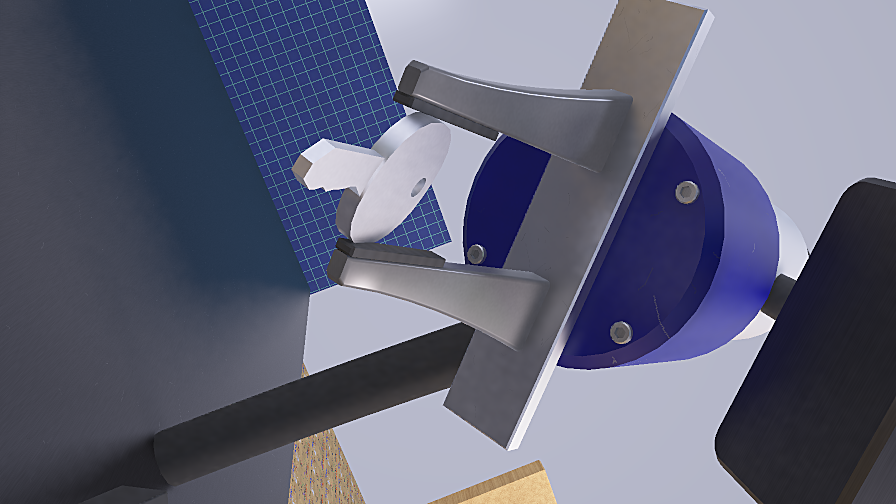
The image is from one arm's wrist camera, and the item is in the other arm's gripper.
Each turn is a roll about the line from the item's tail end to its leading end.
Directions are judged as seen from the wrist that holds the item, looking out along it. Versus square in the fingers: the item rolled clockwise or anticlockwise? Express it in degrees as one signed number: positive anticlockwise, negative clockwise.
12
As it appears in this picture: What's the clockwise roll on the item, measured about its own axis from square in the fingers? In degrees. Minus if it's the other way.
12
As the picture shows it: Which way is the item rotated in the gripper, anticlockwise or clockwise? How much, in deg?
12° clockwise
